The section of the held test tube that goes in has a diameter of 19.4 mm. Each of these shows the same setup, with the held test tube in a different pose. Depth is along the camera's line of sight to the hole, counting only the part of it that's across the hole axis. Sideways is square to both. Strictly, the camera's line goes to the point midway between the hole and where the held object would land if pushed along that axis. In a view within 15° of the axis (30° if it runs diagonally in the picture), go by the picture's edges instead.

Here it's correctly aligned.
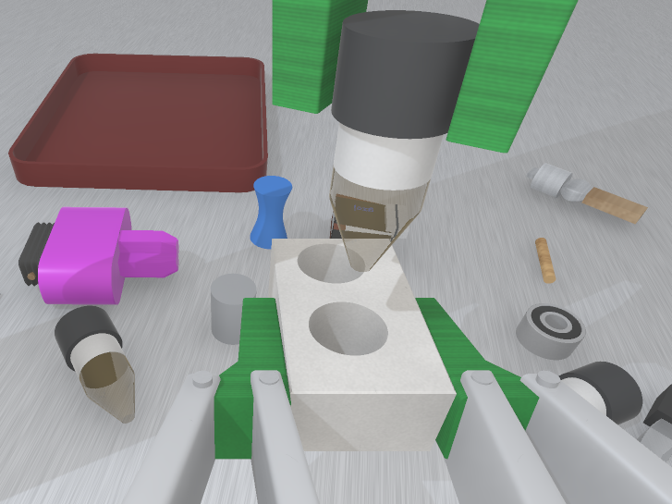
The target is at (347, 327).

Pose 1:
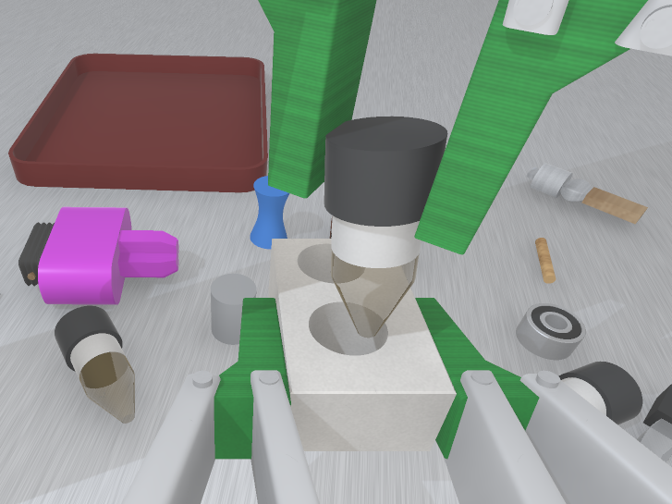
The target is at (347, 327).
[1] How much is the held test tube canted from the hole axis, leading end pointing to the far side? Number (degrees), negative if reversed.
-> -4
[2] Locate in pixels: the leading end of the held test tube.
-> (367, 331)
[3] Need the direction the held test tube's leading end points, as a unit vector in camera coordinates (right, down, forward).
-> [0.09, 0.82, 0.57]

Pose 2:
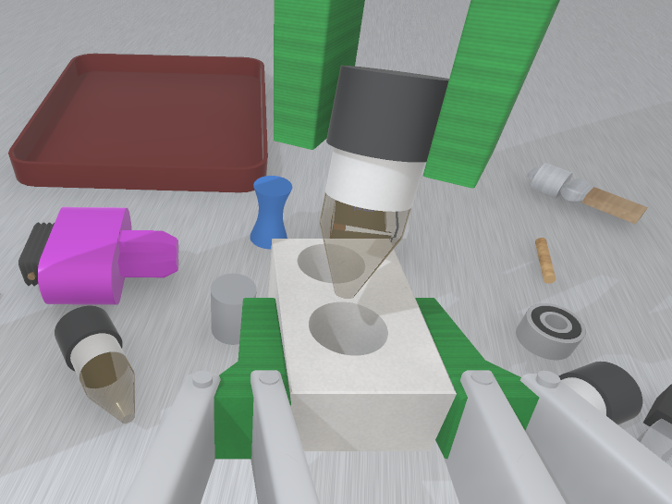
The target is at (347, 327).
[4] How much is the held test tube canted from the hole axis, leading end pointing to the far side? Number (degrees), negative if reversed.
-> -14
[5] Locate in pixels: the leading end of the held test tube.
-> (344, 294)
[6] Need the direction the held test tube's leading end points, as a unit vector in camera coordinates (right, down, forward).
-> [-0.11, 0.87, 0.48]

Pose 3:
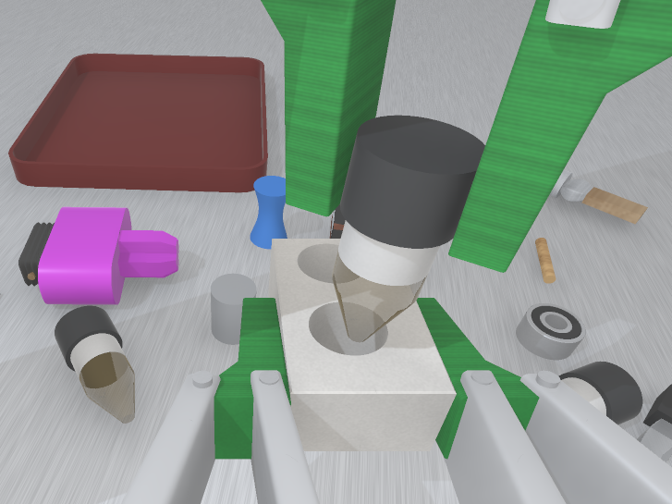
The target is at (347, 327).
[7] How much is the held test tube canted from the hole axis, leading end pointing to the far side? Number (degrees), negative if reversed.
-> 1
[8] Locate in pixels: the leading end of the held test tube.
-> (357, 335)
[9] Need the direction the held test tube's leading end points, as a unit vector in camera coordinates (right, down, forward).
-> [-0.06, 0.72, 0.69]

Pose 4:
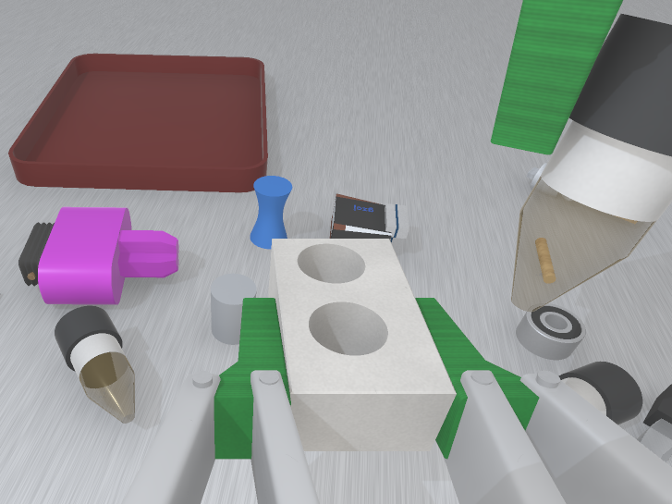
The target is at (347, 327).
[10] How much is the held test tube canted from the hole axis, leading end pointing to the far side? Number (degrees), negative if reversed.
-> -9
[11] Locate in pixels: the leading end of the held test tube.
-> (523, 304)
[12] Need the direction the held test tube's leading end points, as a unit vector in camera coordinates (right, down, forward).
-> [-0.19, 0.78, 0.59]

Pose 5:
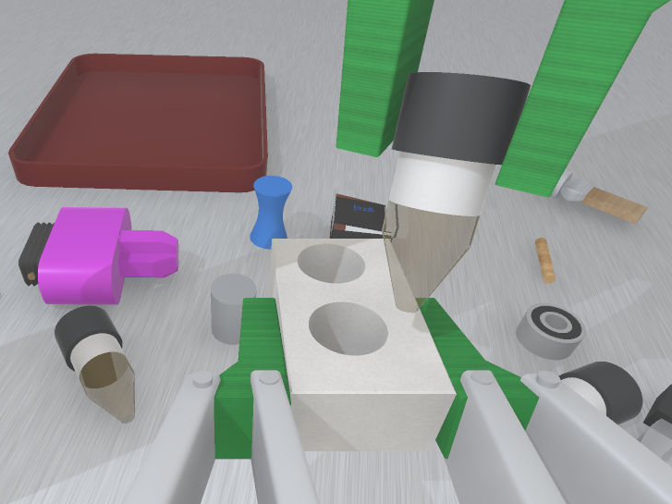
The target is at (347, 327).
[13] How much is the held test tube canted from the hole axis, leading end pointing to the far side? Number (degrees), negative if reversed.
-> -21
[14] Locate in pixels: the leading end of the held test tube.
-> (406, 308)
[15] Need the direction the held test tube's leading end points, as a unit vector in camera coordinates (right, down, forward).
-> [-0.12, 0.92, 0.36]

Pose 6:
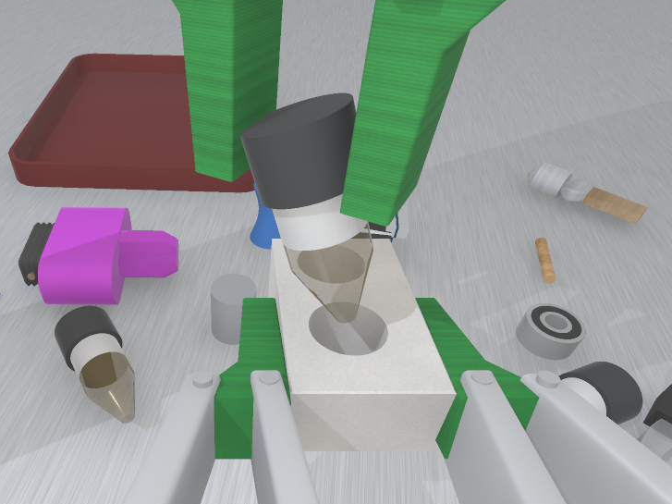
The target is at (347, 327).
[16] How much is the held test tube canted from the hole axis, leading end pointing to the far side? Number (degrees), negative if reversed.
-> -4
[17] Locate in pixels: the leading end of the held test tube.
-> (346, 317)
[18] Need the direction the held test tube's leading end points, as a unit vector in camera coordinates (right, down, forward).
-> [0.32, 0.81, 0.49]

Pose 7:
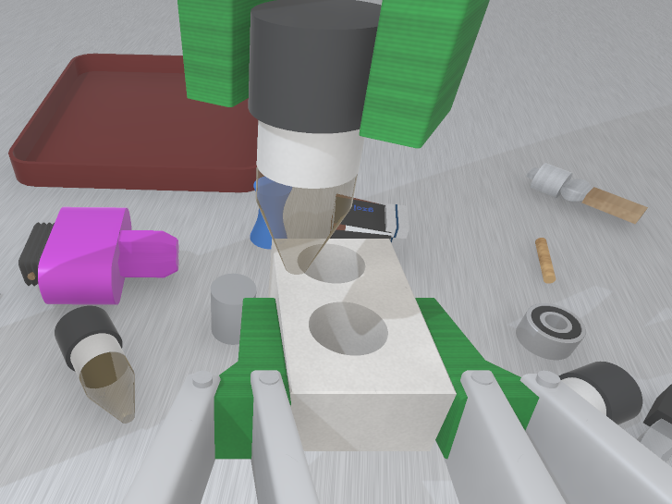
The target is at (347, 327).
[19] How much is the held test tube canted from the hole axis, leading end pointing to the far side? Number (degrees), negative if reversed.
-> 0
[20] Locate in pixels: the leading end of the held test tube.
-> (296, 268)
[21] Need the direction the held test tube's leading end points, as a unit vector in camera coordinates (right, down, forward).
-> [0.00, 0.75, 0.66]
